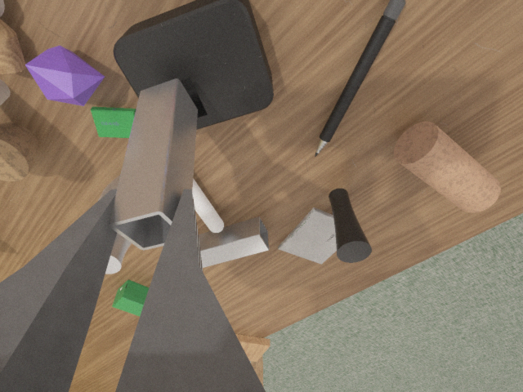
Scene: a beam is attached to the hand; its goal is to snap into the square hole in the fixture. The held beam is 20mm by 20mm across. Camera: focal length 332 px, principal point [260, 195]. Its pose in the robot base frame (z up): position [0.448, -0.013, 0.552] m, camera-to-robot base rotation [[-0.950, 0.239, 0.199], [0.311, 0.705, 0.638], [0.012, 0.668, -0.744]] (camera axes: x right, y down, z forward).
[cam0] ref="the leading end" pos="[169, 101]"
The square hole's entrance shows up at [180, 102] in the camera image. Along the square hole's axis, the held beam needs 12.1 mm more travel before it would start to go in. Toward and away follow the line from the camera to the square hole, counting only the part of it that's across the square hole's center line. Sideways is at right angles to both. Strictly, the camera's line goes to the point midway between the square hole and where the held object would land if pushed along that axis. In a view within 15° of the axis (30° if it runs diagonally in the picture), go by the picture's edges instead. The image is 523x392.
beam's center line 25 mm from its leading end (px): [164, 138]
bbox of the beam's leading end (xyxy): [138, 77, 198, 123]
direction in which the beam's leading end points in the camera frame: [-0.07, -0.80, 0.60]
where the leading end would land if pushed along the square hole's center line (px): [174, 90]

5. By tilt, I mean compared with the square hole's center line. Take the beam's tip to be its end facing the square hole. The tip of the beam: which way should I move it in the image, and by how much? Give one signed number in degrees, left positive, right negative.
-8°

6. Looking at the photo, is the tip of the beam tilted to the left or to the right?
To the left.

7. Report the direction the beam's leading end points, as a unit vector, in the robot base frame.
[0.00, -0.20, -0.98]

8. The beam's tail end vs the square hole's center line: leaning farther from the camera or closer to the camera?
farther

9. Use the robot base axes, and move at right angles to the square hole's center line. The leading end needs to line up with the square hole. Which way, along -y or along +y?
+y

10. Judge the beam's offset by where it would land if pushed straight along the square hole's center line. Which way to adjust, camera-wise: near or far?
Far.

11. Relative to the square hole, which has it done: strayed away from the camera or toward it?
toward

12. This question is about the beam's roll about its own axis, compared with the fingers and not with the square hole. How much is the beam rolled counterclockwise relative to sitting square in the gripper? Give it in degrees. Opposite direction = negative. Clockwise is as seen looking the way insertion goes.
19

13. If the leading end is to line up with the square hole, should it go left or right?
right
